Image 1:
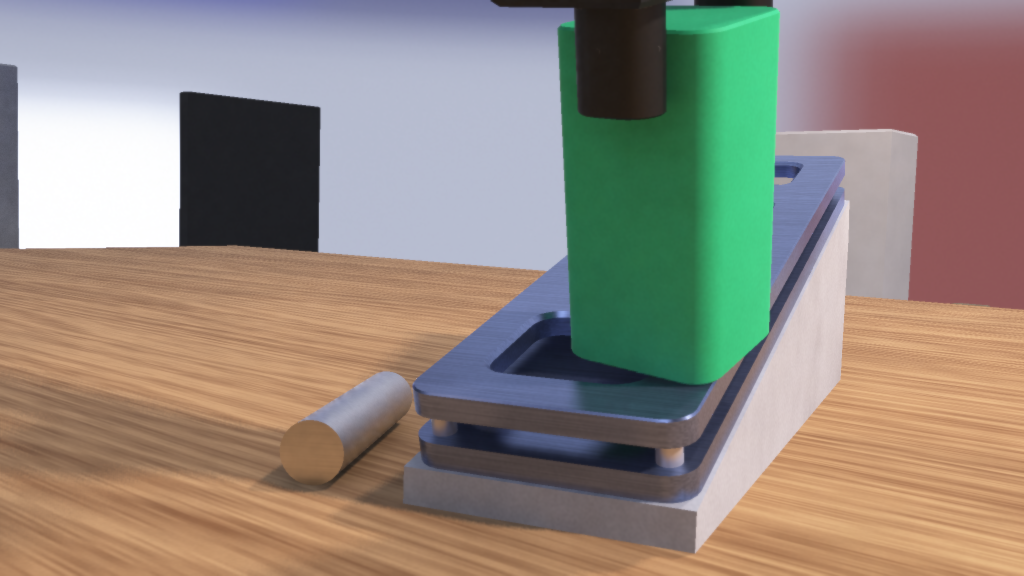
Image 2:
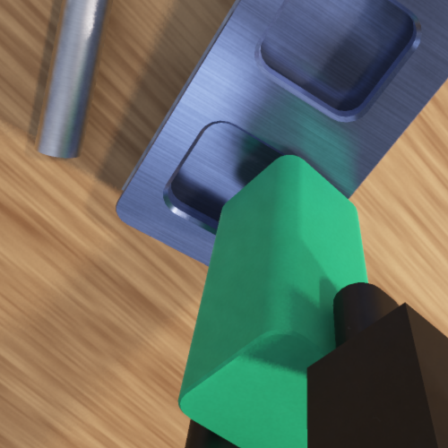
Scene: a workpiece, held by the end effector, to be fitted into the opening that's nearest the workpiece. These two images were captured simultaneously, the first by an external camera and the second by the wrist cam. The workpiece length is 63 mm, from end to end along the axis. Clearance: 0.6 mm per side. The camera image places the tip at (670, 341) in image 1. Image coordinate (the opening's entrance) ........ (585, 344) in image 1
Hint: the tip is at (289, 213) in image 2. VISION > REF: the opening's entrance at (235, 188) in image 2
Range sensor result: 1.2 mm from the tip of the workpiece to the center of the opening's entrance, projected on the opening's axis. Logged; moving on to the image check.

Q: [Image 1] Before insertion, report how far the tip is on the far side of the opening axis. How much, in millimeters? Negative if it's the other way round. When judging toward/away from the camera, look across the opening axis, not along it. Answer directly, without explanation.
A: -3.3
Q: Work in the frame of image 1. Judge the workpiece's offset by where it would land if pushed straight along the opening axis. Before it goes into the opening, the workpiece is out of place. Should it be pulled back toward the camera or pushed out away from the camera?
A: Pushed out
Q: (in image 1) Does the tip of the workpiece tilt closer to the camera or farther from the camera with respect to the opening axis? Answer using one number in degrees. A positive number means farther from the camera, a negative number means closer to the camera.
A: 2.7
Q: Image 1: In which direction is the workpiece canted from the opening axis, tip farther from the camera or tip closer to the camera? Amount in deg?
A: Farther, 2.7 degrees
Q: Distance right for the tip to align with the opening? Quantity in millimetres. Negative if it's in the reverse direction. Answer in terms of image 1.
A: -17.2
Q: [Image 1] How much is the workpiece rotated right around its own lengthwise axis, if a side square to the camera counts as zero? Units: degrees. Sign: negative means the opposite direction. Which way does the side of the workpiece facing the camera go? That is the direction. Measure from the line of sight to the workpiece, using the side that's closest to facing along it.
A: -27.8
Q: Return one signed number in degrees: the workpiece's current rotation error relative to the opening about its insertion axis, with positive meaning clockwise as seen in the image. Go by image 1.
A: 12.0
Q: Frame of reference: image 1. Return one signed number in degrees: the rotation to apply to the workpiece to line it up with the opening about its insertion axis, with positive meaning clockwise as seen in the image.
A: -12.0
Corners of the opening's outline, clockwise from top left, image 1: (479, 368), (542, 311), (684, 321), (638, 384)
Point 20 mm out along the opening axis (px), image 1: (579, 251)
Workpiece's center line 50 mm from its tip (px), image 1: (669, 91)
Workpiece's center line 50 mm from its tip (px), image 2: (284, 350)
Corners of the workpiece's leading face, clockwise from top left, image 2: (216, 212), (289, 149), (362, 213), (289, 269)
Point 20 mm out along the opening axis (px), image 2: (225, 227)
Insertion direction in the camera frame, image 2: [0.00, -0.43, 0.90]
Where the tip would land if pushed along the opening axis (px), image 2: (289, 210)
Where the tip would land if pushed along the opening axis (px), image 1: (671, 346)
